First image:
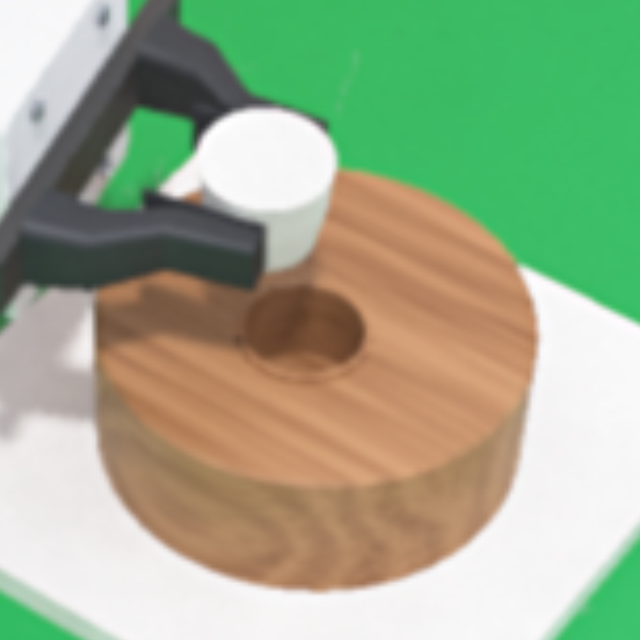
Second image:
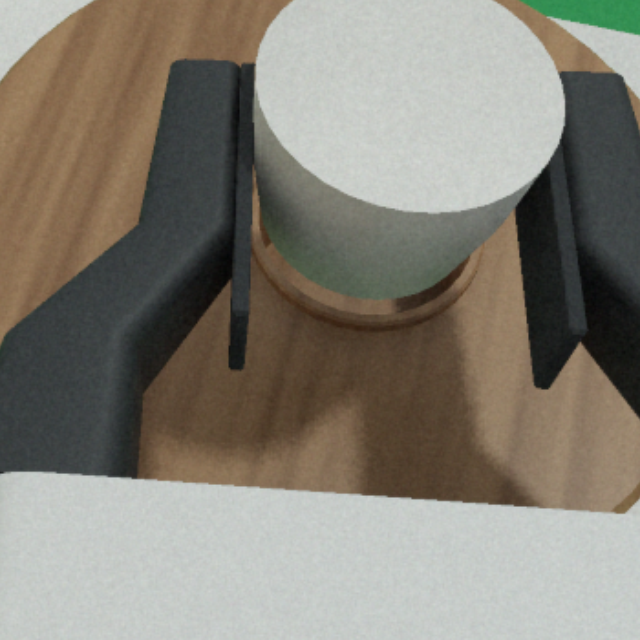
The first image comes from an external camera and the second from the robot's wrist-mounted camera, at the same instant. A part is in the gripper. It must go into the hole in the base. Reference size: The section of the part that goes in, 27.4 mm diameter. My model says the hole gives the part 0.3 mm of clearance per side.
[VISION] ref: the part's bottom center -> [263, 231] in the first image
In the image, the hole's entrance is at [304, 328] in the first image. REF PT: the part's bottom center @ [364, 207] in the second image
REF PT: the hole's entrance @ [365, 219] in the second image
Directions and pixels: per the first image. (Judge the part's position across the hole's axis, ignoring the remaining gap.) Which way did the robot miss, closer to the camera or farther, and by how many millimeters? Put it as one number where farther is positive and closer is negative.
+6.8 mm
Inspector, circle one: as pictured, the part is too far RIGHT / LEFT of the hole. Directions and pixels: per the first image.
Left
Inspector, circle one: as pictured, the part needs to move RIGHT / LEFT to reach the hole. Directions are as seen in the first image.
Right
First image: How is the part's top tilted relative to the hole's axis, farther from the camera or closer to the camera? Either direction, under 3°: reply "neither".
Closer
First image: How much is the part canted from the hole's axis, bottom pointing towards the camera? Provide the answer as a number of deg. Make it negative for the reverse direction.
-4
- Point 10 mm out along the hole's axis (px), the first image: [306, 296]
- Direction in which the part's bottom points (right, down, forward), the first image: [-0.05, 0.51, 0.86]
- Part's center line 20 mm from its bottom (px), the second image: [403, 96]
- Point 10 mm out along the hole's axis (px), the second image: [375, 177]
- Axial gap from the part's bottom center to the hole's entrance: 22.2 mm
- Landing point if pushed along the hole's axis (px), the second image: [342, 298]
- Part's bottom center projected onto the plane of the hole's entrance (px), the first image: [260, 304]
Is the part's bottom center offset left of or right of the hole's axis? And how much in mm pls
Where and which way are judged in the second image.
Left, 0.4 mm
